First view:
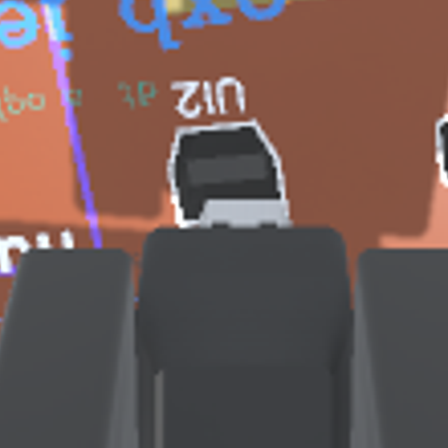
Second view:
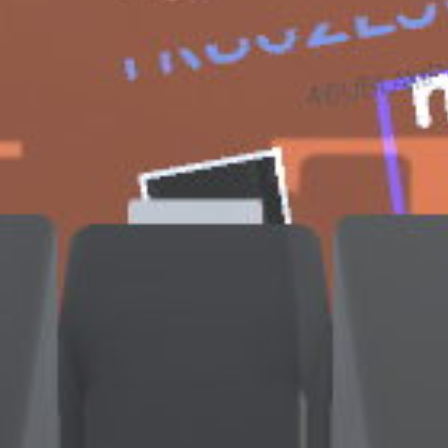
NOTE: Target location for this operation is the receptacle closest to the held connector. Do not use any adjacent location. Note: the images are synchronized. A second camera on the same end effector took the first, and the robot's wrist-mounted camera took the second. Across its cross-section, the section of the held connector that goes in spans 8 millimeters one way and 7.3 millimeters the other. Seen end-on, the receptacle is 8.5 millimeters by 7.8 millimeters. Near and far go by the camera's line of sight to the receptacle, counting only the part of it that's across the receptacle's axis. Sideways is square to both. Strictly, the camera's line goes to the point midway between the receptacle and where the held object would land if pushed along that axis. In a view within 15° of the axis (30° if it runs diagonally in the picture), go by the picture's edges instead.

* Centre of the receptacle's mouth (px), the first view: [225, 173]
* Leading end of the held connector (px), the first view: [244, 242]
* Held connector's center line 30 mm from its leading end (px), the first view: [244, 420]
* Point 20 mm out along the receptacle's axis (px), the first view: [189, 287]
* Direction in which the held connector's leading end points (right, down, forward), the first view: [0.00, -0.47, 0.88]
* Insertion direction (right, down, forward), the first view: [0.12, -0.53, 0.84]
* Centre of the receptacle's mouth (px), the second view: [219, 225]
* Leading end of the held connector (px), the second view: [195, 256]
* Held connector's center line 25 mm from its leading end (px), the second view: [195, 419]
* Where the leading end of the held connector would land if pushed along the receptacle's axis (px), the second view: [175, 213]
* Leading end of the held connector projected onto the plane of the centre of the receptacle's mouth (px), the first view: [260, 185]
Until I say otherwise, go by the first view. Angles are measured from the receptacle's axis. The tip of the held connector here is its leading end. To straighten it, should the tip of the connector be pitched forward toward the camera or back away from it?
The tip should be pitched forward toward the camera.
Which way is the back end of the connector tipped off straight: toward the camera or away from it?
The back end is tipped toward the camera.
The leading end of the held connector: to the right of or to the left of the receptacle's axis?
Right
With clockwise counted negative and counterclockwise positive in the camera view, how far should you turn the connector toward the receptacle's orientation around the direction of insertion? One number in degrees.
+9°
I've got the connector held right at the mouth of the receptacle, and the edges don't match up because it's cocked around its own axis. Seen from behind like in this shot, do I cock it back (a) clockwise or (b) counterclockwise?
b
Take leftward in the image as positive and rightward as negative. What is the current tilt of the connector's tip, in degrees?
6°
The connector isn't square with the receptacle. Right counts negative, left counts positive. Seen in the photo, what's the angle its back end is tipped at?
-6°
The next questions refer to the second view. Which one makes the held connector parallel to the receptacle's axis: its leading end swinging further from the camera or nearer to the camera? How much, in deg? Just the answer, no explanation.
Further, 1°
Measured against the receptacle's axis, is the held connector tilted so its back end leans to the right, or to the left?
Left
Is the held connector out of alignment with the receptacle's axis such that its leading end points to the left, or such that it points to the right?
Right
